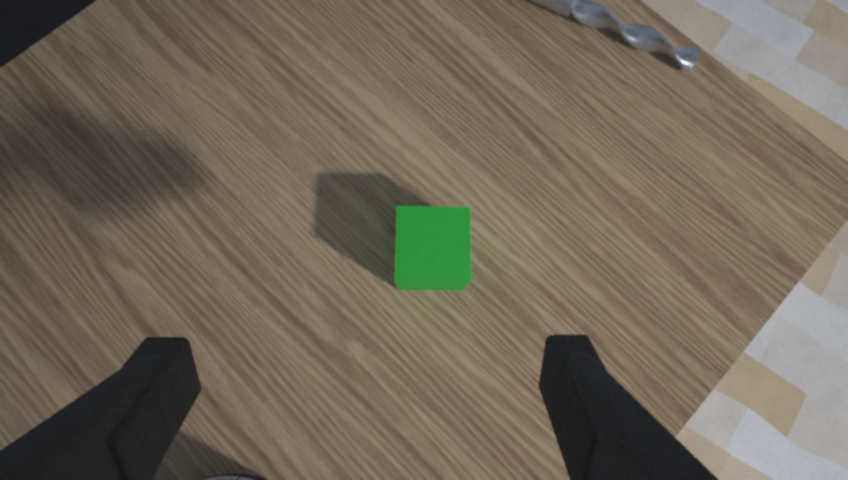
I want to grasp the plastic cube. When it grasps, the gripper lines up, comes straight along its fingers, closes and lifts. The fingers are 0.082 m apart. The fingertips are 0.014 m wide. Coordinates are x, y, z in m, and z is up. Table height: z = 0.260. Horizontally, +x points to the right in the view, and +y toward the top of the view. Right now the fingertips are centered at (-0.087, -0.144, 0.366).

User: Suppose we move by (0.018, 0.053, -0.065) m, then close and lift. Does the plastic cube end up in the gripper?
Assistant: No
